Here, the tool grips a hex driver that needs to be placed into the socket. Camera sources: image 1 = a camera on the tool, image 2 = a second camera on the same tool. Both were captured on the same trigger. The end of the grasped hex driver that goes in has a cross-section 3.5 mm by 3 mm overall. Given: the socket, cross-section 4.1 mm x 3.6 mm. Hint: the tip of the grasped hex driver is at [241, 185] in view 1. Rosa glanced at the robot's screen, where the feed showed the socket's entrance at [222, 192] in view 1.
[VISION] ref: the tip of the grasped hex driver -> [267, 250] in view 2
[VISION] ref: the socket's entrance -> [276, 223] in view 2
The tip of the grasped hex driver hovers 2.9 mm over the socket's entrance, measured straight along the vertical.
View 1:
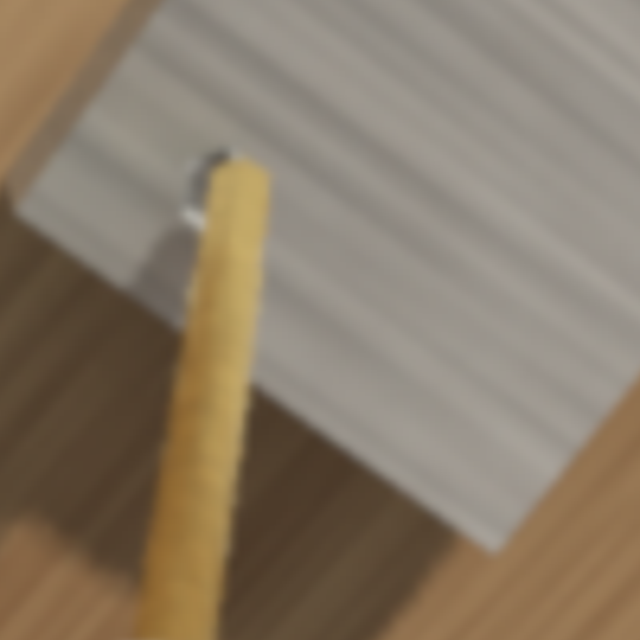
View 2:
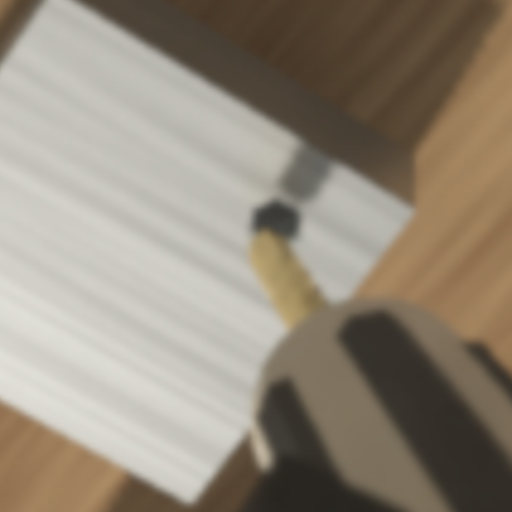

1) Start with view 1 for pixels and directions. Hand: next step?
Tilt the hex driver's rear end 10° to the right and 17° toward the top of the picture, pivoting on its tip. Twist it 5° clockwise, as seen from its rear end. Move the hex driver 0.6 mm to the left and 0.9 mm toward the bottom of the picture. Then push it straight in.
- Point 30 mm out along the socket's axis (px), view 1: [299, 319]
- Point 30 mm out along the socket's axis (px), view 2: [255, 419]
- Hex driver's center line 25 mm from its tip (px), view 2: [307, 315]
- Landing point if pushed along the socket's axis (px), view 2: [269, 233]
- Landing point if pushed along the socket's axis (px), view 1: [234, 175]
